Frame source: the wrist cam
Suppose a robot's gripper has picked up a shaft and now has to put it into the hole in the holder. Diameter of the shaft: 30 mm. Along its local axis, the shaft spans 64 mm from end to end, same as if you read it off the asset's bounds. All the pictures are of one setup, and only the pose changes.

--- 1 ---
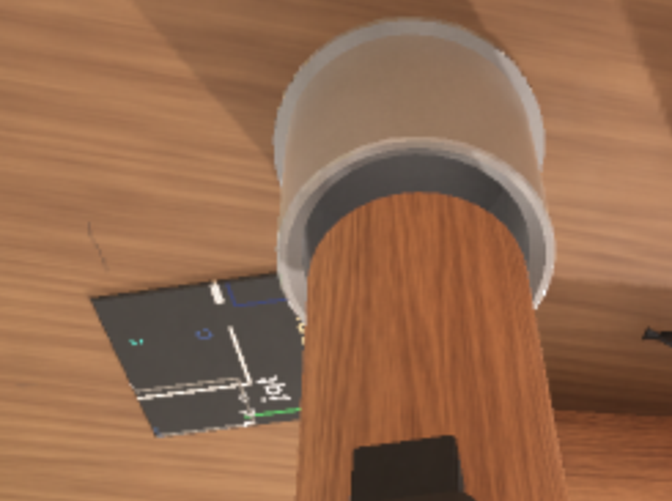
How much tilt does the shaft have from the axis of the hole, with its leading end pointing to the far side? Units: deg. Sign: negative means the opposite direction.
0
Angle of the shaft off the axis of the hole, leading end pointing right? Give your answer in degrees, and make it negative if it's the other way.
0
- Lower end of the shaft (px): (418, 288)

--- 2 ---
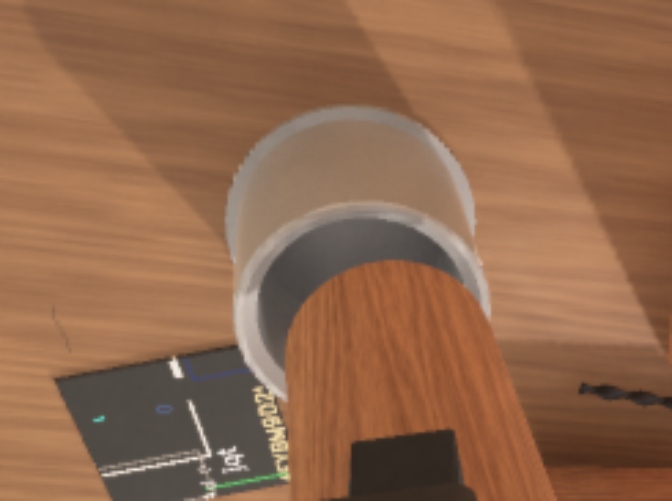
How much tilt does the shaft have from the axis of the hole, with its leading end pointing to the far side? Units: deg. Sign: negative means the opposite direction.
5
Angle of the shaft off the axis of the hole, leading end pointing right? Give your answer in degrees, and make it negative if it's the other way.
-1
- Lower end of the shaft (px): (390, 357)

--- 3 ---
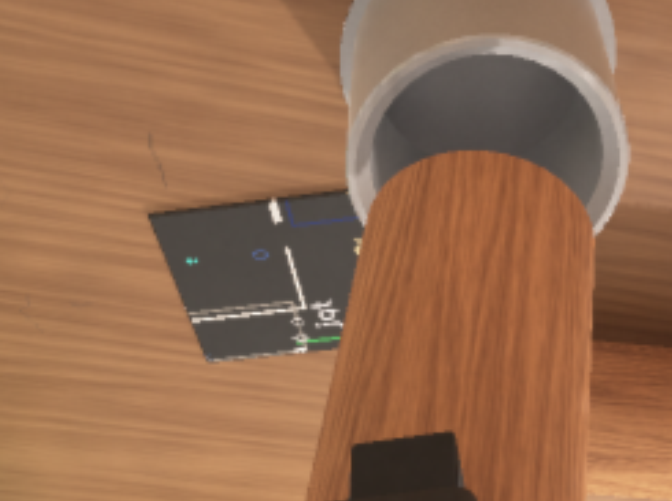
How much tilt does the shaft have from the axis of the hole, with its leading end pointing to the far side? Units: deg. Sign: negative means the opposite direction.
-5
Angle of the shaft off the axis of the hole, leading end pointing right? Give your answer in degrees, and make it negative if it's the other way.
8
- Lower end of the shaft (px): (478, 245)

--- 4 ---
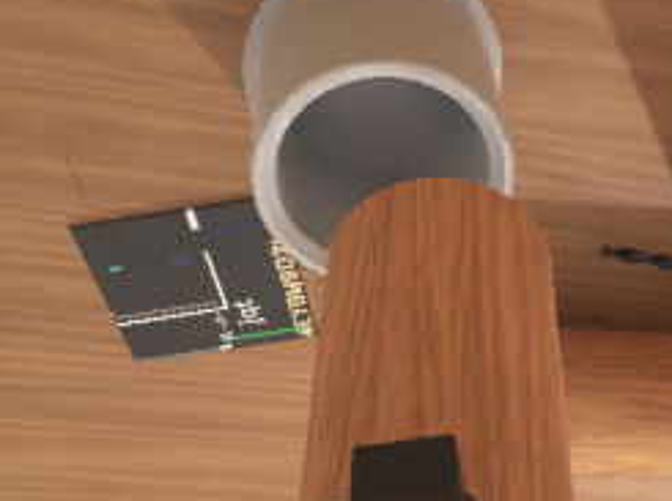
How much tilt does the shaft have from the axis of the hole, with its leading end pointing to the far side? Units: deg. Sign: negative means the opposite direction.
1
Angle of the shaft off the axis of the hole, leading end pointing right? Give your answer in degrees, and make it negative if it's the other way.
5
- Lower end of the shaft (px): (439, 273)

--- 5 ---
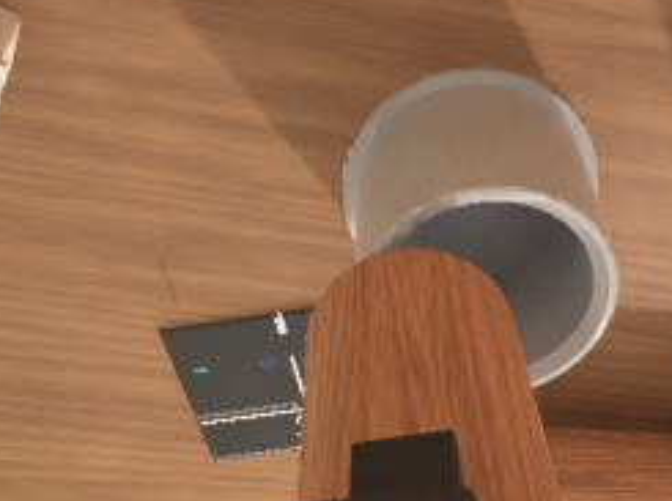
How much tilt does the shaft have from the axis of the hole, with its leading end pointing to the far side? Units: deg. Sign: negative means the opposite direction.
10
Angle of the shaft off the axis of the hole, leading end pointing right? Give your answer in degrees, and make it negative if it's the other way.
-1
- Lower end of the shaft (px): (411, 345)

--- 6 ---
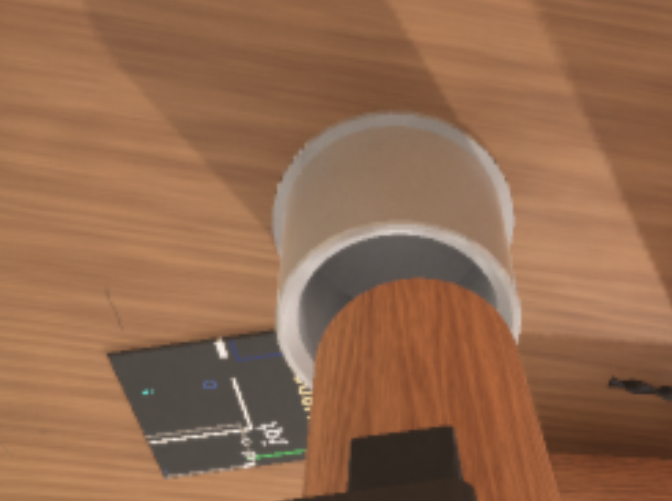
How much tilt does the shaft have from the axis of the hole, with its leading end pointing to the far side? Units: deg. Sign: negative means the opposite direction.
13
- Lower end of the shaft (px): (417, 375)

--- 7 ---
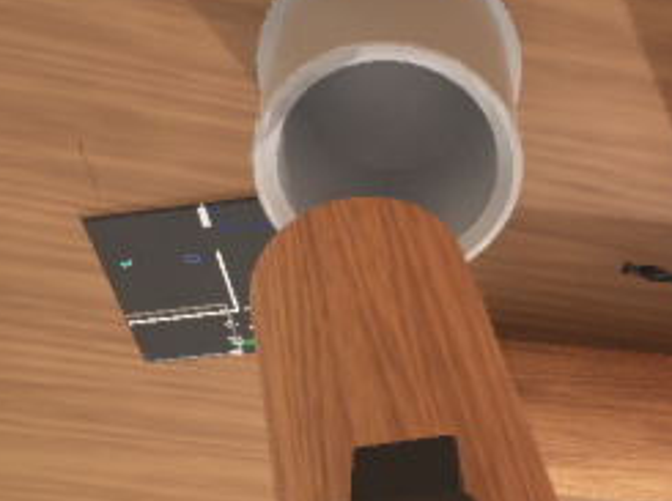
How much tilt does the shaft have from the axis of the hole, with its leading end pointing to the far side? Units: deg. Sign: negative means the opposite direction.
1
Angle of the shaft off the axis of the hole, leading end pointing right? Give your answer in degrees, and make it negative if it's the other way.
-10
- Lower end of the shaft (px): (360, 294)

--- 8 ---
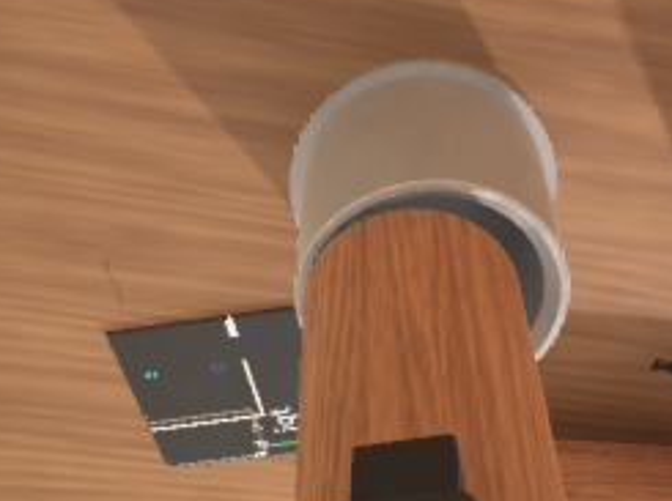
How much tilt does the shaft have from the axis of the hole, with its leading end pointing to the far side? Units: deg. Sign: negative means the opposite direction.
2
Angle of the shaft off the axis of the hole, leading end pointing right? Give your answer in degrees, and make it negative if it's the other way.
-1
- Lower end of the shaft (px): (412, 305)
